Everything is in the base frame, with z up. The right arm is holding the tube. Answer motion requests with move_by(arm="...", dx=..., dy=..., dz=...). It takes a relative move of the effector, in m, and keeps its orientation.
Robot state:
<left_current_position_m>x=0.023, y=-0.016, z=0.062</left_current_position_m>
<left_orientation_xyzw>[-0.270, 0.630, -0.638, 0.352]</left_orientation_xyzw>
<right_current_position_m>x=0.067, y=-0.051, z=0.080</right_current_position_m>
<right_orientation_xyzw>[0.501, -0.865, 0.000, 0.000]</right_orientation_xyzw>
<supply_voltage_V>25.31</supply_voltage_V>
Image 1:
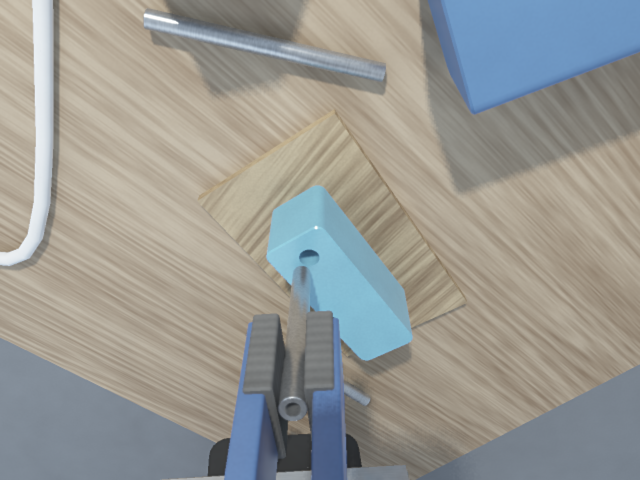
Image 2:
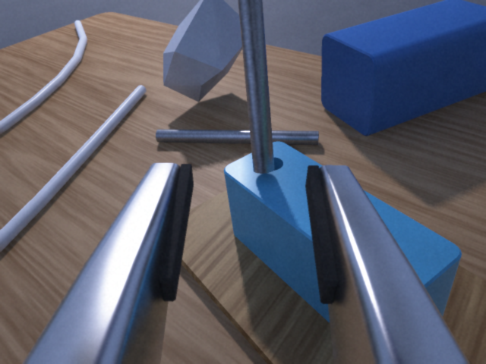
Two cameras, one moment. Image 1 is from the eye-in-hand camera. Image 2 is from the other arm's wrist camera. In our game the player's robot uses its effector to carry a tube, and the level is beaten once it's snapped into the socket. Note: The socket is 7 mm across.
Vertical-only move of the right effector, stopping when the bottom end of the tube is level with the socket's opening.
move_by(arm="right", dx=0.000, dy=0.000, dz=-0.002)
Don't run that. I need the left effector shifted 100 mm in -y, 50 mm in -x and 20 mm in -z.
move_by(arm="left", dx=-0.050, dy=-0.100, dz=-0.020)
